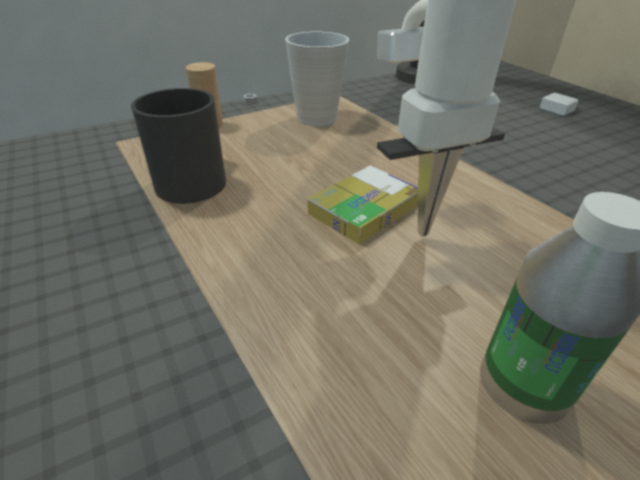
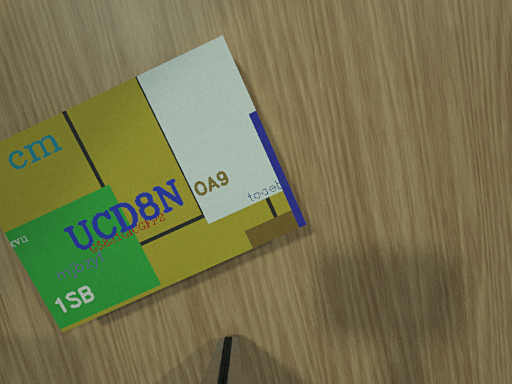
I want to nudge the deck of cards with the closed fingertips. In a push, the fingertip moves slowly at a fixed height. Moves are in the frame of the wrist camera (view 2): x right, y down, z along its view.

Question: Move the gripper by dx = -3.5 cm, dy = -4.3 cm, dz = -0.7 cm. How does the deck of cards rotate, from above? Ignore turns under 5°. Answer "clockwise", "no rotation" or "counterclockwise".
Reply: clockwise
